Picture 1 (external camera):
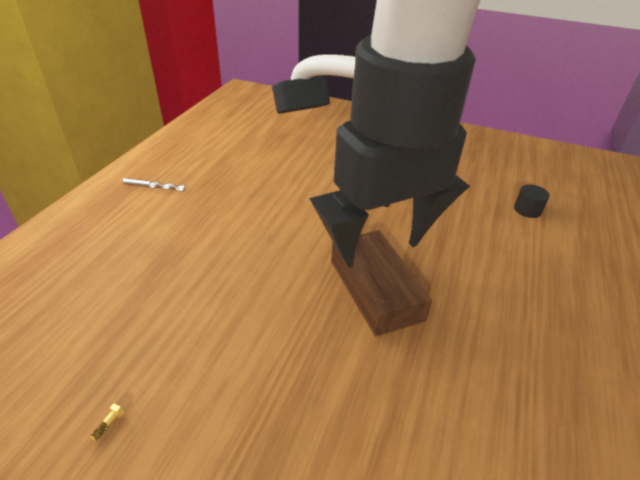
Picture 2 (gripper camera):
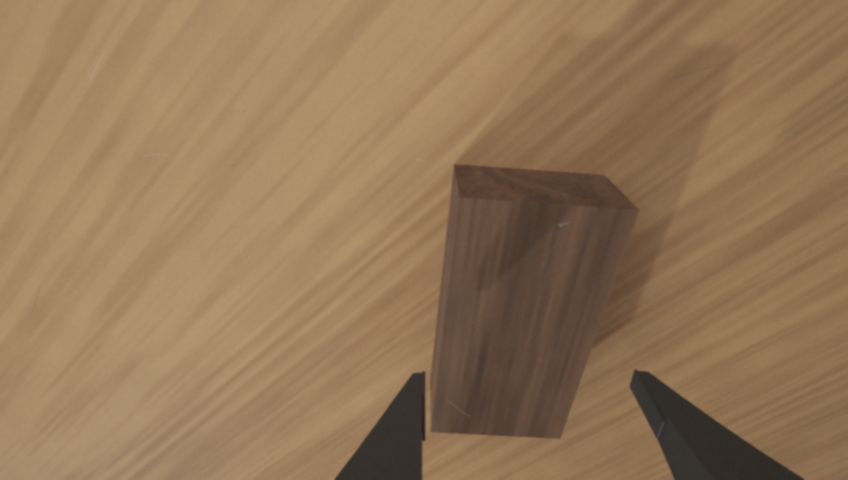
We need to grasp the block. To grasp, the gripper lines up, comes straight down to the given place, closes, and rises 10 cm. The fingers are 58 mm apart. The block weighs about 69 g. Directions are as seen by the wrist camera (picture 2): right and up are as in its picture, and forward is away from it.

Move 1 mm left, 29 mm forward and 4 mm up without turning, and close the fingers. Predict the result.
It's held firmly, and lifts cleanly.
